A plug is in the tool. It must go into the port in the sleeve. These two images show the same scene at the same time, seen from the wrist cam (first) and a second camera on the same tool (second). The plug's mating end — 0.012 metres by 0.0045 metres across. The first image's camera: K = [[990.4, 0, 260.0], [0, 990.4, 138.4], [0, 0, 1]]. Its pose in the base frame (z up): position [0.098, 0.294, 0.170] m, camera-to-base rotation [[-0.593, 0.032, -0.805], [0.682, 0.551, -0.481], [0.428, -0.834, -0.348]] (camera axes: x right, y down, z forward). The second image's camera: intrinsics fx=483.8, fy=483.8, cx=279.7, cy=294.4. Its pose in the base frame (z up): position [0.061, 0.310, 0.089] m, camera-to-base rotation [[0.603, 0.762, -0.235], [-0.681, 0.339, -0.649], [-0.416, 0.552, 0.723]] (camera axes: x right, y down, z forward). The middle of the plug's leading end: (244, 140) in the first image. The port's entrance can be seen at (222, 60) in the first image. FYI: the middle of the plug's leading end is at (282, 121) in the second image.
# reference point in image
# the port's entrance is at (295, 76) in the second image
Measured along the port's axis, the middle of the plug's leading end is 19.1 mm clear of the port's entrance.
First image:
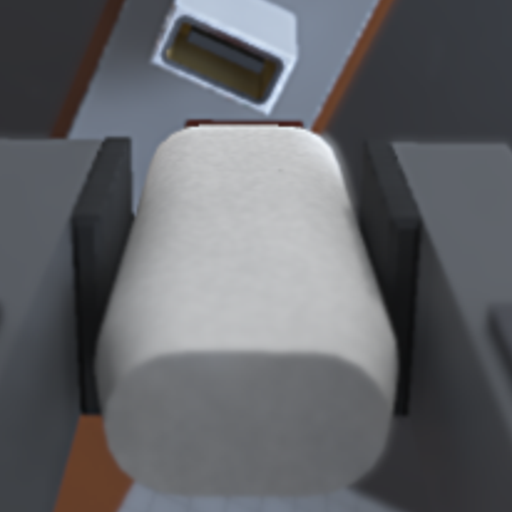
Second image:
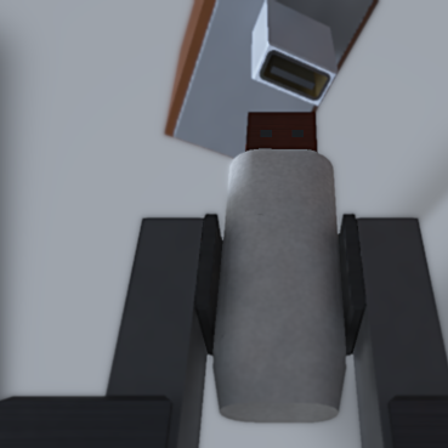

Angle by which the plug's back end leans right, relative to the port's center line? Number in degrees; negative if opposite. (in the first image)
+1.4

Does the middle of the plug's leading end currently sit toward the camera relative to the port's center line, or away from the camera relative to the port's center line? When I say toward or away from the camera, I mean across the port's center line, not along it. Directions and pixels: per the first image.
away

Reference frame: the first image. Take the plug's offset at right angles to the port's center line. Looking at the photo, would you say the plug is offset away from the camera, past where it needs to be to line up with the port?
Yes

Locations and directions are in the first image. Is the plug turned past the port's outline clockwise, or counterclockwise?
counterclockwise

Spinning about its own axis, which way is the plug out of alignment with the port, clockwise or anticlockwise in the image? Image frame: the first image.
It's out anticlockwise.

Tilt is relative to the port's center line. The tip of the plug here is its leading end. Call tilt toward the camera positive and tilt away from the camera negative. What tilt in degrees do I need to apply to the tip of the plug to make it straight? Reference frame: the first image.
+6.3°

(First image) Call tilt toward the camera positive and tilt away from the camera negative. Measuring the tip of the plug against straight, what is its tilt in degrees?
-6.3°
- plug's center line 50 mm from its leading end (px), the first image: (247, 399)
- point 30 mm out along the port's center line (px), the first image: (204, 160)
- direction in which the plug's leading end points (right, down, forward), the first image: [-0.02, -0.28, 0.96]
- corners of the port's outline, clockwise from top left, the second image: (271, 52), (328, 77), (316, 98), (261, 75)
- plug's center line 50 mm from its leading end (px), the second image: (279, 393)
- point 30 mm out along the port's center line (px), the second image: (303, 171)
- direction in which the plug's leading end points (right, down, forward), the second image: [0.01, -0.86, 0.51]
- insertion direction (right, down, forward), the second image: [-0.03, -0.80, 0.60]
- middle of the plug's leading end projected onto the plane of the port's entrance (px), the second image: (279, 65)
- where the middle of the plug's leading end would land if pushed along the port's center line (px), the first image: (249, 80)

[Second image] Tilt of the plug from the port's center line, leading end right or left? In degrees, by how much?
right, 2.6°

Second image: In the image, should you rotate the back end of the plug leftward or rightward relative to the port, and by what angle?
Rightward, 2.6°

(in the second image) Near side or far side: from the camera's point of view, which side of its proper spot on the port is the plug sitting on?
Near side

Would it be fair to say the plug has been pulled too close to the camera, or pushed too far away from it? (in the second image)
pulled
